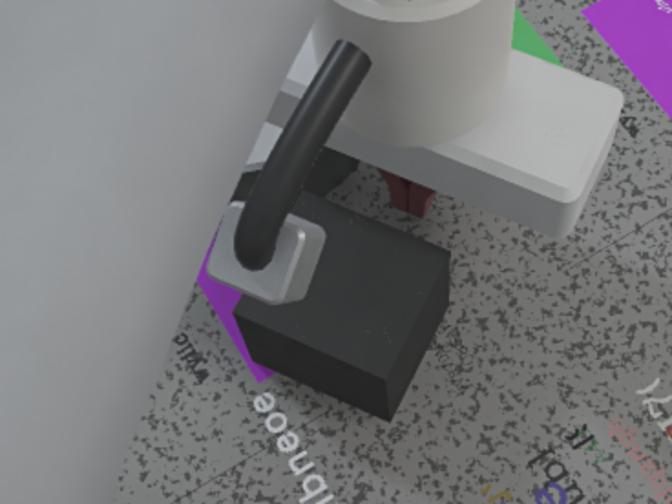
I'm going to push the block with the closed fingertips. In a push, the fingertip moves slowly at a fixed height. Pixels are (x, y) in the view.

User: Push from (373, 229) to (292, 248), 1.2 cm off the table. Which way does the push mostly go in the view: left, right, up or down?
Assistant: left

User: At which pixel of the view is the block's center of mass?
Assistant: (347, 308)

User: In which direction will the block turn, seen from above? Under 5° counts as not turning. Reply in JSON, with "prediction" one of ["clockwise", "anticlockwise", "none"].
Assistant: {"prediction": "anticlockwise"}
